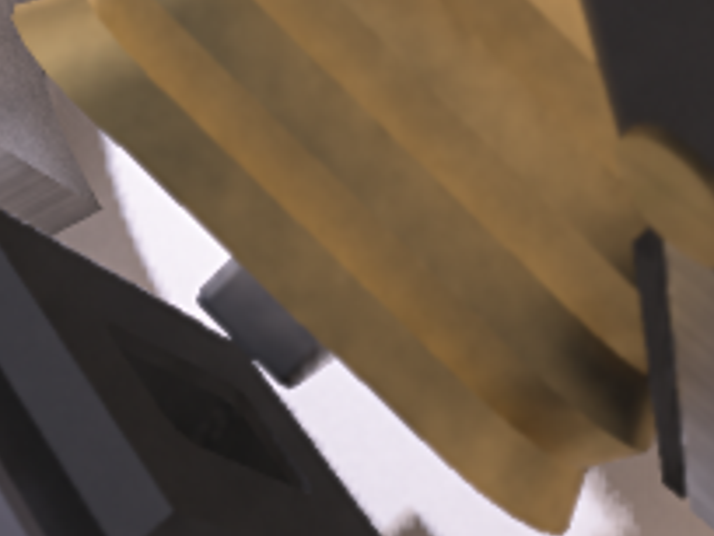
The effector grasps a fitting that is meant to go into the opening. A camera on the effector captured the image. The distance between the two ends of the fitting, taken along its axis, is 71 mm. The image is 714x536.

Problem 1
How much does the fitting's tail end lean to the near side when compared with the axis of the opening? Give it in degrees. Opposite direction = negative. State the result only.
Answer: 5
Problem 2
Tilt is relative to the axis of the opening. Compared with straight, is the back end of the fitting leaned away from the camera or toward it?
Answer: Toward the camera
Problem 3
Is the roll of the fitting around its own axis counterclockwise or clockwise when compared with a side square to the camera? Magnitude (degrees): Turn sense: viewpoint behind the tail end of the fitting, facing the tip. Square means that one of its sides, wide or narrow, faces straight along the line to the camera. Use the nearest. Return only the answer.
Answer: 5 degrees clockwise
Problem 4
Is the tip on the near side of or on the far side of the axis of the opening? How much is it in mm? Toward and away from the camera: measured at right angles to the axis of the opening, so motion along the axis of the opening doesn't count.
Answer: 1.1 mm to the far side
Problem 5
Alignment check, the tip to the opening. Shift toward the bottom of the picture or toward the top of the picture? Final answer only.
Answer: Down
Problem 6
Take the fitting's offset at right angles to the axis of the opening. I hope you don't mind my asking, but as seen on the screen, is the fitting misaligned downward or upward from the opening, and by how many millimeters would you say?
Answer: Upward, 1.2 mm
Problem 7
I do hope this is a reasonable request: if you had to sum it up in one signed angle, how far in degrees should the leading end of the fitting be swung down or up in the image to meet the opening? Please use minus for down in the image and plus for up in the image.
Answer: +4°
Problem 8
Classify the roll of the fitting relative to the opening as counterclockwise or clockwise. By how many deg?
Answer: 28 degrees counterclockwise
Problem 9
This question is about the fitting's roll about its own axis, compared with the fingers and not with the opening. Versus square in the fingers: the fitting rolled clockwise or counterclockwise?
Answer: Counterclockwise
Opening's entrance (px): x=215, y=411
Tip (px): x=271, y=329
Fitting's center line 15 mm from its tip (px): x=468, y=126
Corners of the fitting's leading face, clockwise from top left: x=190, y=299, x=257, y=273, x=340, y=354, x=287, y=393
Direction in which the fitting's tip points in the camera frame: [-0.70, 0.71, 0.07]
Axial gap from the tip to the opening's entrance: 4.8 mm
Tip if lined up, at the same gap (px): x=284, y=349
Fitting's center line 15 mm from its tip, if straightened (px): x=482, y=139
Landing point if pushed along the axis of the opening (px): x=202, y=391
